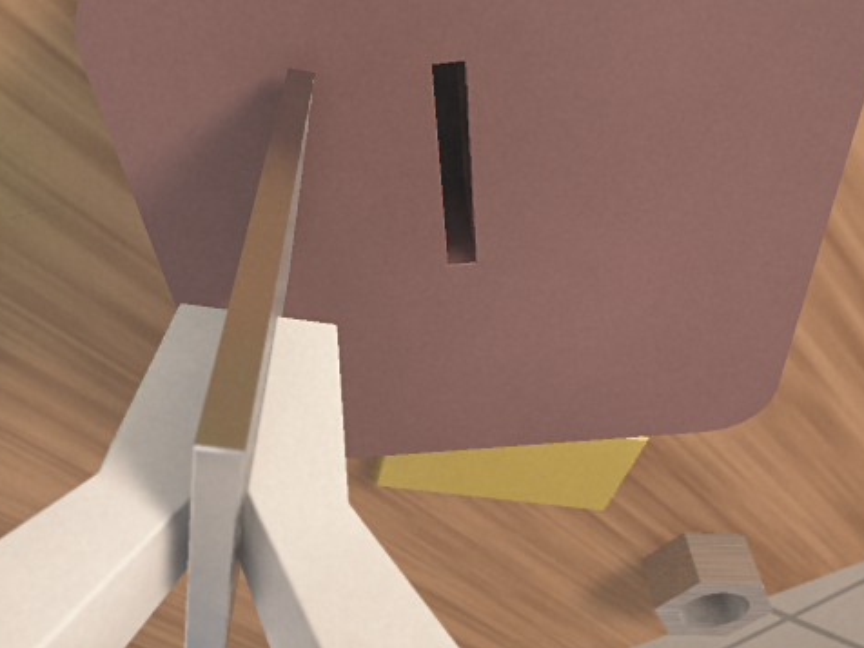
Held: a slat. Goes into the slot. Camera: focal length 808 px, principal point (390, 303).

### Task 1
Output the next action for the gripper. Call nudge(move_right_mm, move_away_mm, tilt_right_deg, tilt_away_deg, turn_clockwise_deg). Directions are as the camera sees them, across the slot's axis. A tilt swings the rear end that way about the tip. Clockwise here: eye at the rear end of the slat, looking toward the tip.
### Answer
nudge(22.4, 0.4, 0, 3, -17)
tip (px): (288, 180)
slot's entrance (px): (455, 173)
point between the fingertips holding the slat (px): (255, 350)
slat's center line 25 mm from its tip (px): (265, 296)
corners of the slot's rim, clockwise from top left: (431, 65), (464, 61), (475, 263), (448, 265)
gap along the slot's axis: 3.1 mm
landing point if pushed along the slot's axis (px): (290, 167)
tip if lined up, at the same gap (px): (457, 186)
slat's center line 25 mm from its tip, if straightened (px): (268, 305)
